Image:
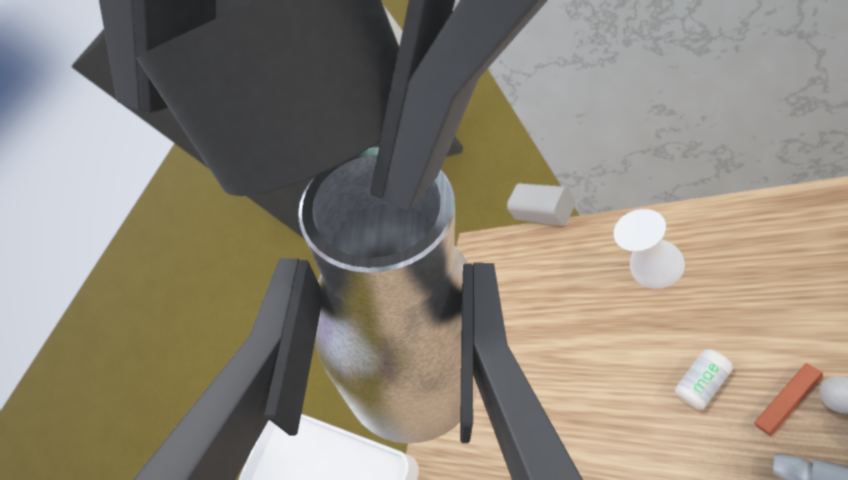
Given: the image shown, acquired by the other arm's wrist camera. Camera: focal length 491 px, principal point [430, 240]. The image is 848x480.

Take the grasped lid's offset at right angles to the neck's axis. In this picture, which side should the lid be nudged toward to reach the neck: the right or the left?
It should be nudged toward the right.

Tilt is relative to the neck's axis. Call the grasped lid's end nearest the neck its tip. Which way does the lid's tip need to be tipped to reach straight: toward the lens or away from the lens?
Away from the lens, by 29.8°.

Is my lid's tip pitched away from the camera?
No.

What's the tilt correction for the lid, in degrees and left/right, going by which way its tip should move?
11.7° left

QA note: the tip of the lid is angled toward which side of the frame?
Right

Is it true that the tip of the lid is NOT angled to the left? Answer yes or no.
yes

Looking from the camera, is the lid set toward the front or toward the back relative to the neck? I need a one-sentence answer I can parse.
It is set toward the back.

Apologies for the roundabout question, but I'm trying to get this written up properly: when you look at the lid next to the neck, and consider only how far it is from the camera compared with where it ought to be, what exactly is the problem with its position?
It's too far from the camera

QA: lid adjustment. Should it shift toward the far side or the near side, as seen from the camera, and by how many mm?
Near side, 5 mm
